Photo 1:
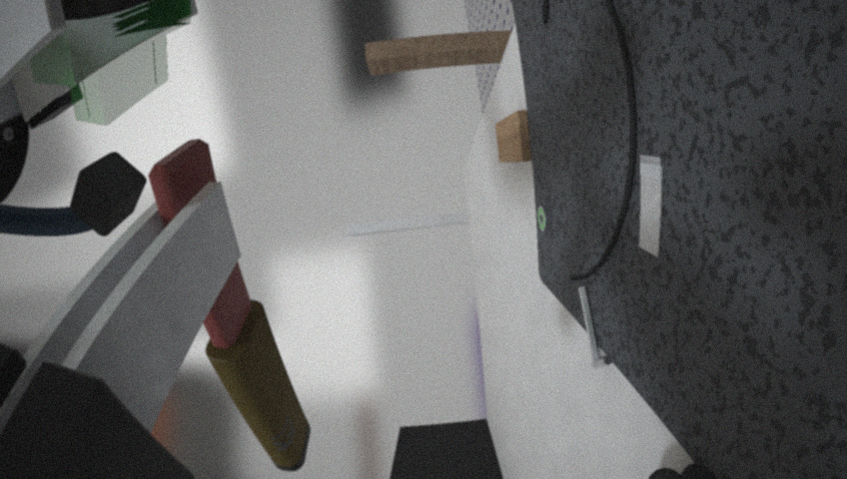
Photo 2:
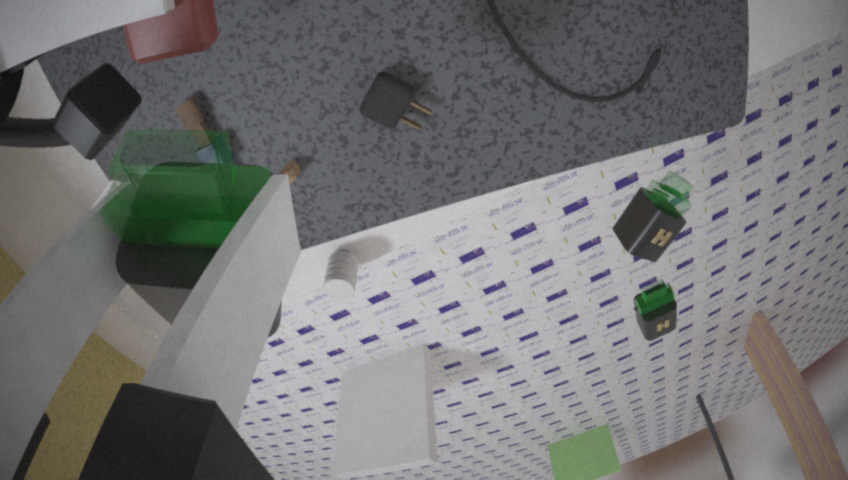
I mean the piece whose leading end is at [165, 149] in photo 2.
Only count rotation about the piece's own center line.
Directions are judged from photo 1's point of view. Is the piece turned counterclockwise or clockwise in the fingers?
Clockwise
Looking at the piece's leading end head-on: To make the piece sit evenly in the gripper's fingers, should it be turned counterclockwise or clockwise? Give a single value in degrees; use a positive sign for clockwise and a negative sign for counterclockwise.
5
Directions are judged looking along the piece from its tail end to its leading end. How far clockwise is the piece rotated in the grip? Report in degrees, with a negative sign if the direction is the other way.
5
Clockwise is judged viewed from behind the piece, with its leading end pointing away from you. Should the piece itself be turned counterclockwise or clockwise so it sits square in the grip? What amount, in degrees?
Counterclockwise, 5°
